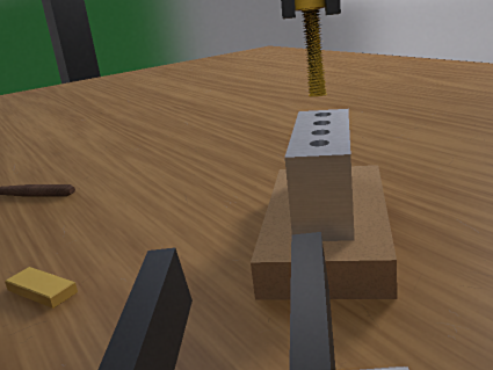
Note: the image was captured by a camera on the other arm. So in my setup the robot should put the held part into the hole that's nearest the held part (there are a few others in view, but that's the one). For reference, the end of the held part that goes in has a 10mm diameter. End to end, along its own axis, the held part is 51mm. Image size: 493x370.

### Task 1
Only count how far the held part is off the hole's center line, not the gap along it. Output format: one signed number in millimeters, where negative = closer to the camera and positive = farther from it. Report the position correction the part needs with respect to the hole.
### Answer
-5.2
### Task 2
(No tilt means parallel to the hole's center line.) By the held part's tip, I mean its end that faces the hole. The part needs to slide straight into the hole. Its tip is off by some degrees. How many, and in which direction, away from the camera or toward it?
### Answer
7 degrees, toward the camera.
